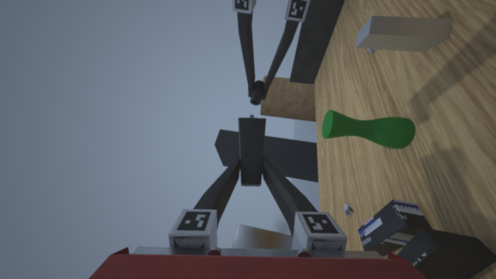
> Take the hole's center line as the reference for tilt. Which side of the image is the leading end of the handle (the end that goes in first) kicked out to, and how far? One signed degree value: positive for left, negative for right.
11°
